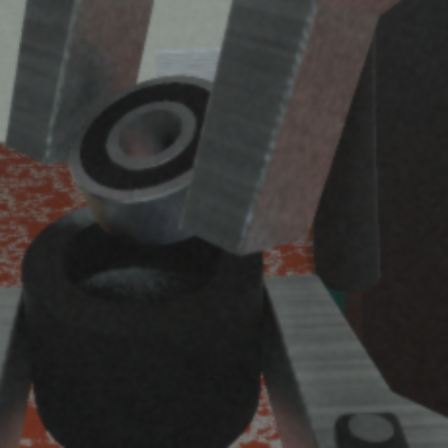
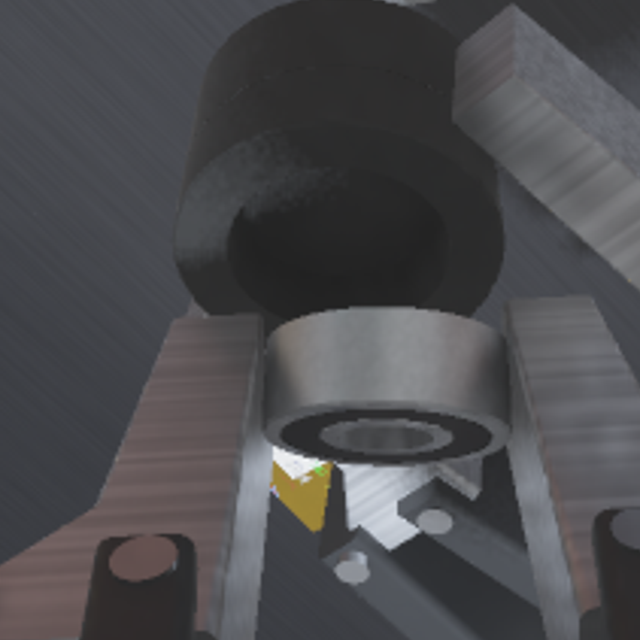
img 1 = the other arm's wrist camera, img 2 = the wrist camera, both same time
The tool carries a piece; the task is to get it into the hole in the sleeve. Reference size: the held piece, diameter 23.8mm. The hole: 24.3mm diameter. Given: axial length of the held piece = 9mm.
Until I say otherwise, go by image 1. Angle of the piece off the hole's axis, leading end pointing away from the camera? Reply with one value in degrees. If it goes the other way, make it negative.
17
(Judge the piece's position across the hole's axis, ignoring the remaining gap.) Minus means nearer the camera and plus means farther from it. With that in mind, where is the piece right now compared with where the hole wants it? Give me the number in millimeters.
-3 mm
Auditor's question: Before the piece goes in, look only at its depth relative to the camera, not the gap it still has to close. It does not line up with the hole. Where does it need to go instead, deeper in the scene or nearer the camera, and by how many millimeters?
Deeper in the scene, 3 mm
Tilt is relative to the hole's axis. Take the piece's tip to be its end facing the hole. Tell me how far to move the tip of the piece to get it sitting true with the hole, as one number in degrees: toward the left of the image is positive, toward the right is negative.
17°
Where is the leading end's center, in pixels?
(169, 176)
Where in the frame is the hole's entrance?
(141, 254)
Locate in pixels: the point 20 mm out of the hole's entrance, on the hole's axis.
(136, 132)
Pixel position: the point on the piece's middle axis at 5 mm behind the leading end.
(158, 152)
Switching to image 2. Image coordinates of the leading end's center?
(387, 348)
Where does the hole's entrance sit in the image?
(338, 252)
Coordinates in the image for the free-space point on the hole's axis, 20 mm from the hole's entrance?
(333, 401)
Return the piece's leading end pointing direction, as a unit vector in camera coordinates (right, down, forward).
[0.02, -0.85, 0.53]
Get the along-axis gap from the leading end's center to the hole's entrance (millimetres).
14
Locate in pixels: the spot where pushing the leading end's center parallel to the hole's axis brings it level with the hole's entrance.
(386, 245)
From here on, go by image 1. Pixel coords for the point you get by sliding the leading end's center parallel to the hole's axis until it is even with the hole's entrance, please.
(172, 264)
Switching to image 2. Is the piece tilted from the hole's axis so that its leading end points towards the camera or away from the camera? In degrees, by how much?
24° towards
